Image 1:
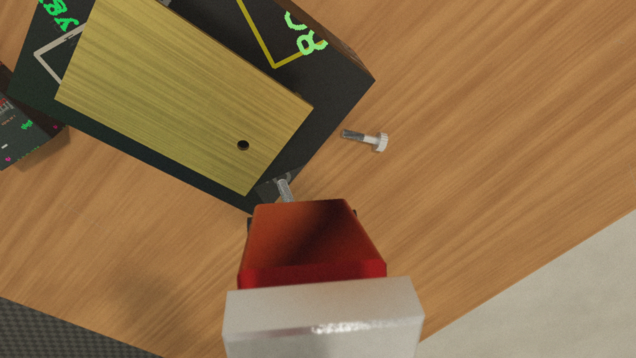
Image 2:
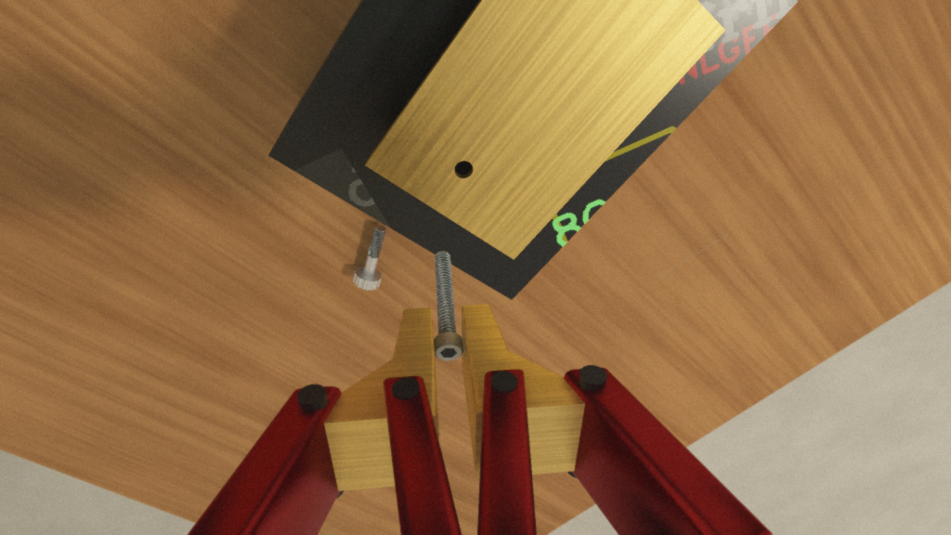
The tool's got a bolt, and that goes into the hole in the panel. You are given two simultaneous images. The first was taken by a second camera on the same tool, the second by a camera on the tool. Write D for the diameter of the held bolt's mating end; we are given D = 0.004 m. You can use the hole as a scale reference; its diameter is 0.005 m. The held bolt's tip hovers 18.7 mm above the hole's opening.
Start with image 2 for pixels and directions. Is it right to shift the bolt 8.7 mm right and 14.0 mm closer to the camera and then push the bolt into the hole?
Not yet. Tilt the bolt's tail end 10° closer to the camera, pivoting on its leading end. Then make that move, and guide it straight in.
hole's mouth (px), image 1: [243, 145]
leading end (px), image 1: [281, 183]
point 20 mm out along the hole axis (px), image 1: [239, 171]
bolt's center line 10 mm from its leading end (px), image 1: [287, 198]
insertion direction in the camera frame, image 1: [-0.10, -0.54, 0.84]
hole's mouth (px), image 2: [463, 169]
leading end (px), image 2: [442, 256]
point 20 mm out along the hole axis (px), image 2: [471, 203]
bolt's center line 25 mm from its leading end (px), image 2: [447, 335]
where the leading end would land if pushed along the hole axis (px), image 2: [438, 220]
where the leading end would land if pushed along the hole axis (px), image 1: [280, 158]
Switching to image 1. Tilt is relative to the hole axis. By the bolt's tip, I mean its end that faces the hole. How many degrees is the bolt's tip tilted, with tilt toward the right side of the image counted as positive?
-11°
